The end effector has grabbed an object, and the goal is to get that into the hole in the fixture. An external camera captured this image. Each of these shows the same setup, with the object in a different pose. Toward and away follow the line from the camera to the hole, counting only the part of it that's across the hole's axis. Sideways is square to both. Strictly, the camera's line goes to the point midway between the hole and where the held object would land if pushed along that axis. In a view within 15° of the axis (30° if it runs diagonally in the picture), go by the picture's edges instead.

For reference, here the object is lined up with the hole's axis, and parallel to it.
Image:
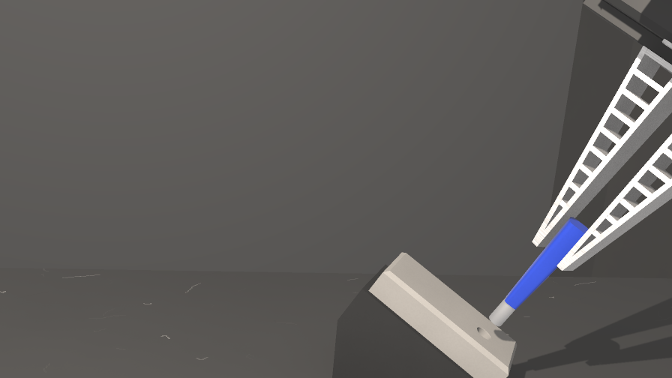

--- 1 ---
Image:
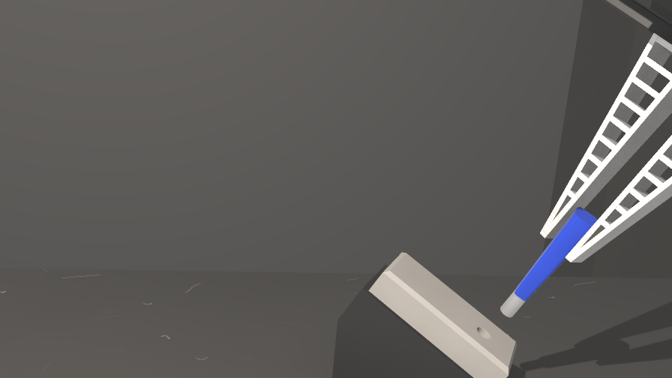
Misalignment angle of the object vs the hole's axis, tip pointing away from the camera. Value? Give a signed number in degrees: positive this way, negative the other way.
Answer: +7
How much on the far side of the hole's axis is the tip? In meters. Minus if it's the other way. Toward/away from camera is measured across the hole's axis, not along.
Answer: +0.0022
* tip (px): (506, 312)
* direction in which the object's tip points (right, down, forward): [-0.46, 0.76, 0.46]

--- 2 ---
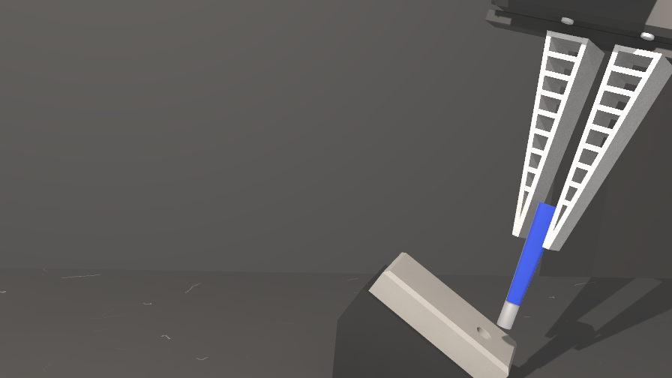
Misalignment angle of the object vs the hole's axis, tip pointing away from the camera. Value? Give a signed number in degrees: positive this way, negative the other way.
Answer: -9
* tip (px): (503, 326)
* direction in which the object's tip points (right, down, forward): [-0.33, 0.94, 0.10]

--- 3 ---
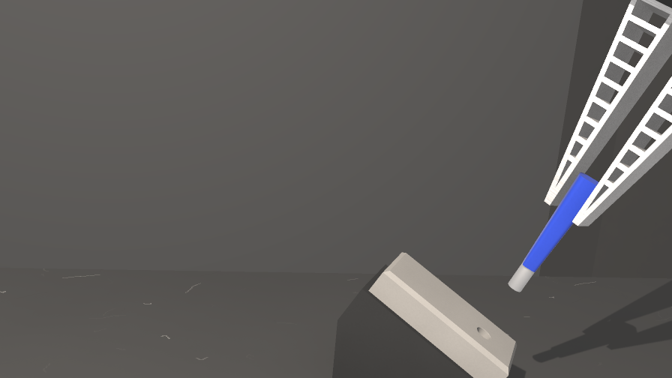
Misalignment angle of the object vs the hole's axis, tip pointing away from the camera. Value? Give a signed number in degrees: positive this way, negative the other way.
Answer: -1
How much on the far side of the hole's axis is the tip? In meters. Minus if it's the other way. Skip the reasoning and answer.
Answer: +0.0006
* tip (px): (514, 287)
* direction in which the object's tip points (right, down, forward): [-0.47, 0.82, 0.32]

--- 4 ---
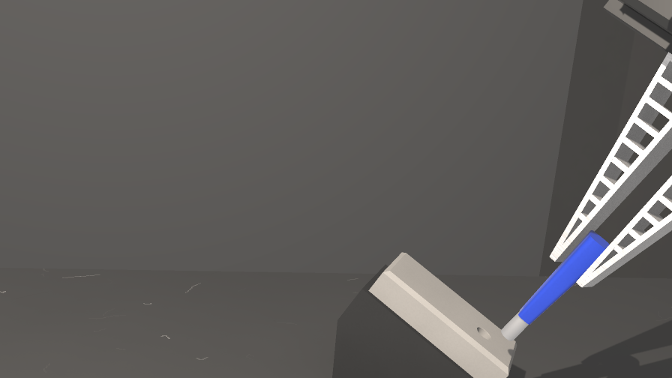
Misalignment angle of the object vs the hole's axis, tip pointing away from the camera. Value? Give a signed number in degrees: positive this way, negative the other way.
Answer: 0
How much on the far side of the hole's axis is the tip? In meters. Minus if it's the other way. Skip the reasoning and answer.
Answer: -0.0100
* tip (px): (506, 335)
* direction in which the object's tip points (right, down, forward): [-0.56, 0.74, 0.38]

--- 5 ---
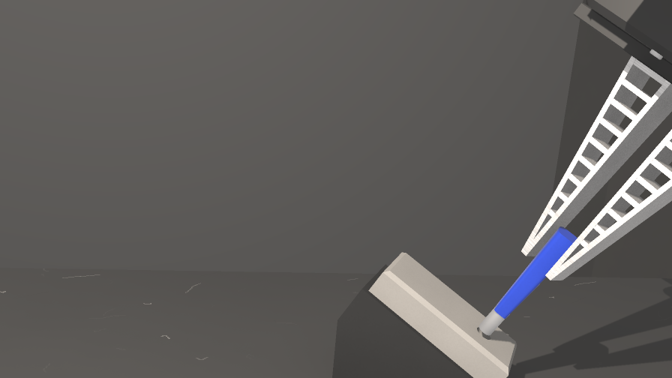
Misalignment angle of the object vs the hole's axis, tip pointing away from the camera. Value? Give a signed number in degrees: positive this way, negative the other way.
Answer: 0
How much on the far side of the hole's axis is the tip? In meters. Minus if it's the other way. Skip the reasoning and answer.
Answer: -0.0023
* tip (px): (484, 330)
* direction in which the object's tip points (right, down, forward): [-0.54, 0.76, 0.36]

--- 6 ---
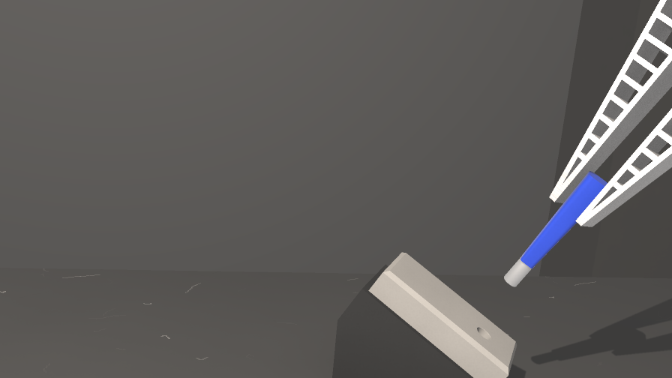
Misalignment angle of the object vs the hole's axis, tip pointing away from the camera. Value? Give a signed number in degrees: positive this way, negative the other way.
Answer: 0
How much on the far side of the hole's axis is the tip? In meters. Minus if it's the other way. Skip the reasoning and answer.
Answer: -0.0066
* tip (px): (509, 281)
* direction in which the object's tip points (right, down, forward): [-0.54, 0.76, 0.36]

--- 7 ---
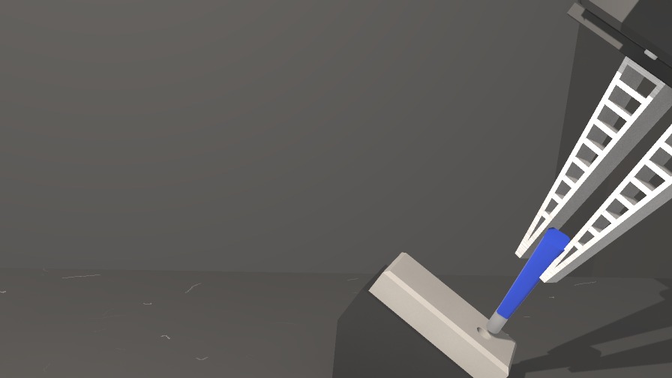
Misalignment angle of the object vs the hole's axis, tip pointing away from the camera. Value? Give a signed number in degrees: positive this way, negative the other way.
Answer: +16
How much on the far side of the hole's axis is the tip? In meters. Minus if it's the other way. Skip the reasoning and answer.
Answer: +0.0044
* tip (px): (492, 328)
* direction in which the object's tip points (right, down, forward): [-0.33, 0.75, 0.57]
